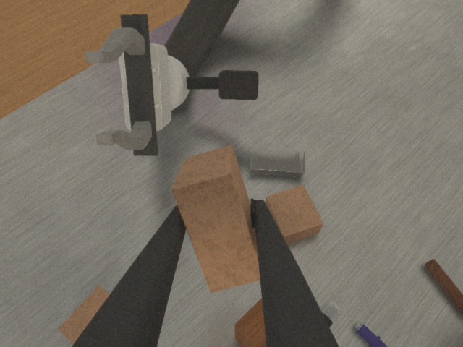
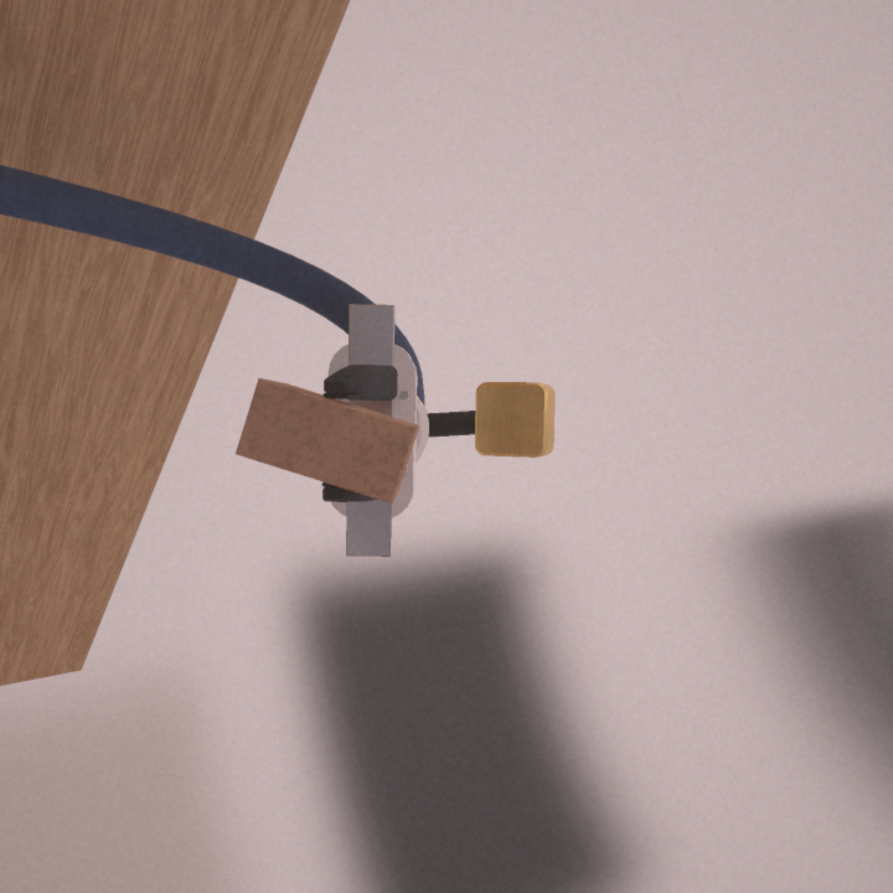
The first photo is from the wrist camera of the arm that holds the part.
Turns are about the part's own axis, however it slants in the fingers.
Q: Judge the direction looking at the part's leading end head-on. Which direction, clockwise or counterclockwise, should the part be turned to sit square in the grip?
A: Counterclockwise

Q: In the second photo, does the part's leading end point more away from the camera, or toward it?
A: Toward

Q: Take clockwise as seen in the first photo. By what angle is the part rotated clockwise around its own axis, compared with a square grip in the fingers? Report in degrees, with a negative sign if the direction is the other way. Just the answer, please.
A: -17

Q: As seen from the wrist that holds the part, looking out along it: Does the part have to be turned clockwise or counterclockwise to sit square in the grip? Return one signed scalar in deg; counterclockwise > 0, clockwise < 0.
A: -17

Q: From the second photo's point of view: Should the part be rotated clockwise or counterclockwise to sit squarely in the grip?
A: Counterclockwise
